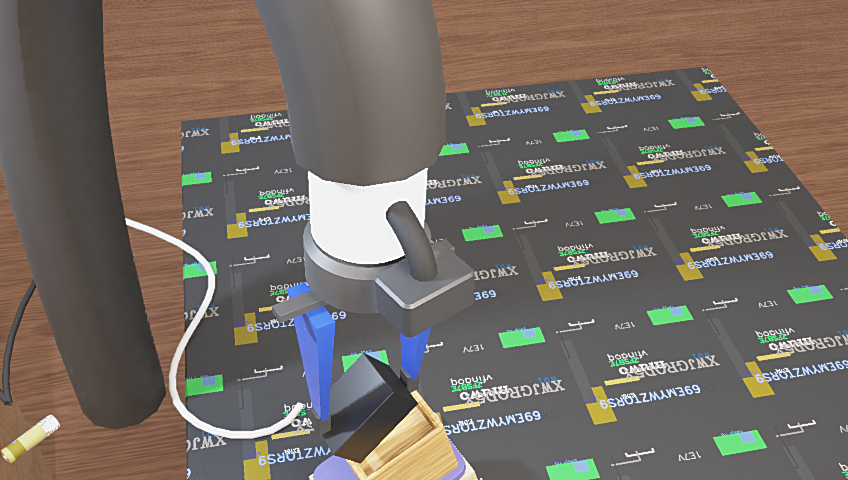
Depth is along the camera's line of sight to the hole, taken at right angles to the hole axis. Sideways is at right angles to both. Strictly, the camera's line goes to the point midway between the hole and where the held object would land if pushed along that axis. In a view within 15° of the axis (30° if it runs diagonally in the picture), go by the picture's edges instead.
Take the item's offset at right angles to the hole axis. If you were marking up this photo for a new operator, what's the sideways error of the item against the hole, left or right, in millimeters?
Left, 1.9 mm
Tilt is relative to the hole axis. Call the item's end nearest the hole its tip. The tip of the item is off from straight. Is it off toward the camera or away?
away
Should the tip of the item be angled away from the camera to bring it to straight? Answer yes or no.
no
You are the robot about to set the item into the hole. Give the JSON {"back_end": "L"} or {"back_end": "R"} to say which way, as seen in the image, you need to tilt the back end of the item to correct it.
{"back_end": "R"}
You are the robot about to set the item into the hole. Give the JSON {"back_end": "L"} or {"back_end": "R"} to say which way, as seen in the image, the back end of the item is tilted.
{"back_end": "L"}
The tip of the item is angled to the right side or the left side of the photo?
It is angled to the right side.
